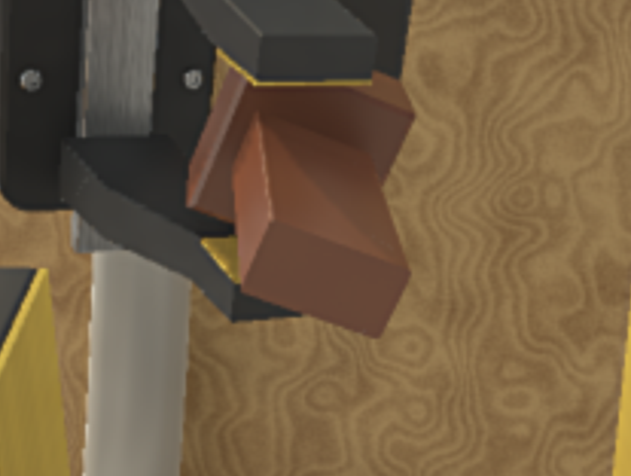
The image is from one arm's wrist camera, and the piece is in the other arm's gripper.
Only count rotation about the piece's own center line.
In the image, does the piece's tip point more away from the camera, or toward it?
toward
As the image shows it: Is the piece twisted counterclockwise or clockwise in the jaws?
clockwise
